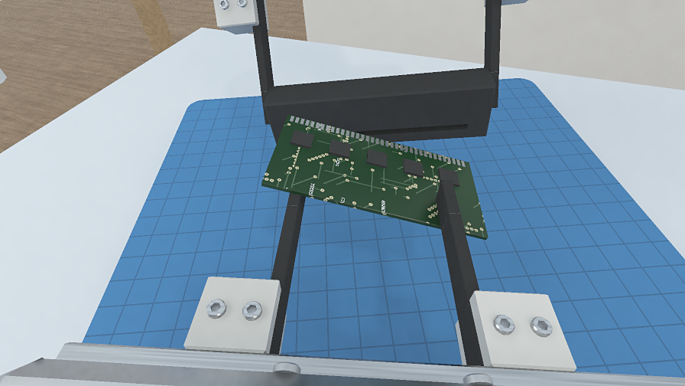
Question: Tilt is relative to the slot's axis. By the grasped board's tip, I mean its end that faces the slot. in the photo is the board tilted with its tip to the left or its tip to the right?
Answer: right
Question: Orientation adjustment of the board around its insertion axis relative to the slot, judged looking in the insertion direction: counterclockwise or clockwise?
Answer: counterclockwise
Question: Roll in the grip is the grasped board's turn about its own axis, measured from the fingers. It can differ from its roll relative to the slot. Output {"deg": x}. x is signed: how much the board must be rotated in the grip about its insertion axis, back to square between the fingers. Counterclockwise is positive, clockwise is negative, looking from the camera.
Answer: {"deg": 13}
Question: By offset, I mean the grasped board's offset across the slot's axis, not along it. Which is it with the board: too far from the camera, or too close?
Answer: Too close to the camera, 7.7 mm.
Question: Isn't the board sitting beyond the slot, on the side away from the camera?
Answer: No
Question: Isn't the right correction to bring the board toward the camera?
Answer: No
